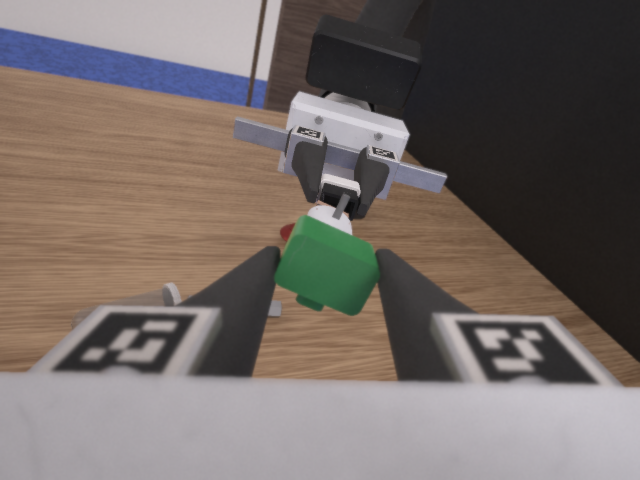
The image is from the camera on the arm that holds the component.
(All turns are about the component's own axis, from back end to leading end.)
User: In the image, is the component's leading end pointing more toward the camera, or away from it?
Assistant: away
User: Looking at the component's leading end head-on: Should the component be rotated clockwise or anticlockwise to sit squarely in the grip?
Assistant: clockwise
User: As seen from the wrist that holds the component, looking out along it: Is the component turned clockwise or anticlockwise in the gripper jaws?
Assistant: clockwise
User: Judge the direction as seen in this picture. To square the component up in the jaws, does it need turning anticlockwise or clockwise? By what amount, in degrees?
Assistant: 24 degrees anticlockwise
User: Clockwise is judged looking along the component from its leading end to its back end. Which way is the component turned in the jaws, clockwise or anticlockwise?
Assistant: anticlockwise
